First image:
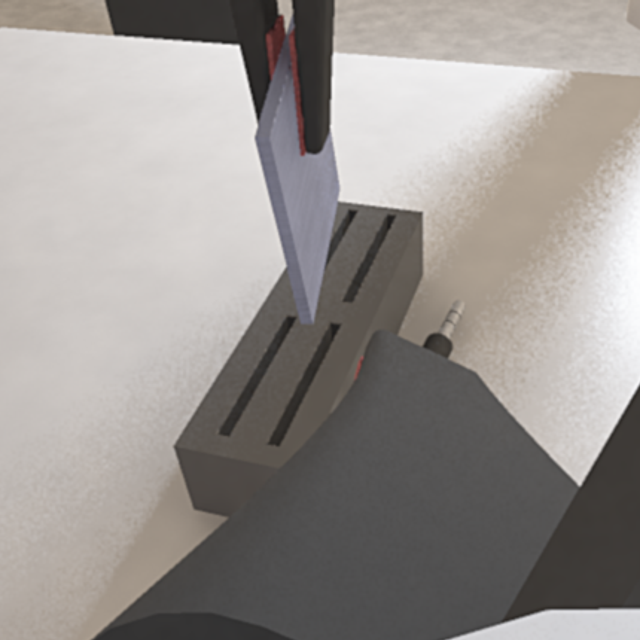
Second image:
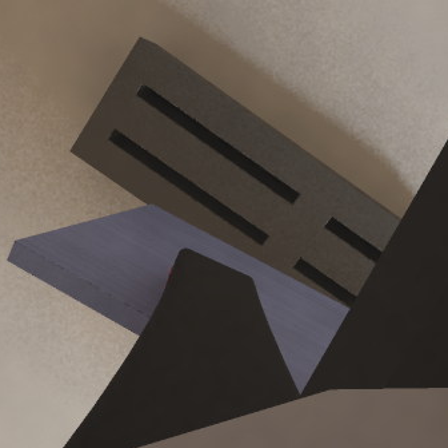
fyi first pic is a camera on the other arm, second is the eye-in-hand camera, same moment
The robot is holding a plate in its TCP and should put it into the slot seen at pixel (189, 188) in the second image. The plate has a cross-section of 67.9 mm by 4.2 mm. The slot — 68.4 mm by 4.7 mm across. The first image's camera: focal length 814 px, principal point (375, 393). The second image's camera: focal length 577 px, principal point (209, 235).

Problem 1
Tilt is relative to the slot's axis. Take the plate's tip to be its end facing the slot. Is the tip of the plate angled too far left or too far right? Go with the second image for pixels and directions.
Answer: Too far right

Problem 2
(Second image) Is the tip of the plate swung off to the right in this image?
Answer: Yes.

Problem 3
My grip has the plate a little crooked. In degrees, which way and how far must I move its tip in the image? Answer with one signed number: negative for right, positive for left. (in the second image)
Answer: 9°

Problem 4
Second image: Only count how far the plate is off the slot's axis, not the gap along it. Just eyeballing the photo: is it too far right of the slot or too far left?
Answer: It's too far right.

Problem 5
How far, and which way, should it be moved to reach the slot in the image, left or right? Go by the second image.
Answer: 21.6 mm left

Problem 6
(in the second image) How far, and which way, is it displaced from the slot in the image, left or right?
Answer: 21.6 mm right

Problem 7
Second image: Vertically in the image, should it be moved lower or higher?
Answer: Higher

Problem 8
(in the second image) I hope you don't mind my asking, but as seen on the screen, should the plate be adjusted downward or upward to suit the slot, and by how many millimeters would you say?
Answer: Upward, 15.3 mm

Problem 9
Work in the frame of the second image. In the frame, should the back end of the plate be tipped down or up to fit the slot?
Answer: down

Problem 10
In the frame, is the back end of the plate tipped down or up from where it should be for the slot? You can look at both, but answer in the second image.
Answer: up

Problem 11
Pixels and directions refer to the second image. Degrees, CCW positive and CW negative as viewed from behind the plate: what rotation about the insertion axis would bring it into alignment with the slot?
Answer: -10°

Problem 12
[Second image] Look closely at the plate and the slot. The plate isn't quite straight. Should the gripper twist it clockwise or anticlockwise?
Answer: clockwise
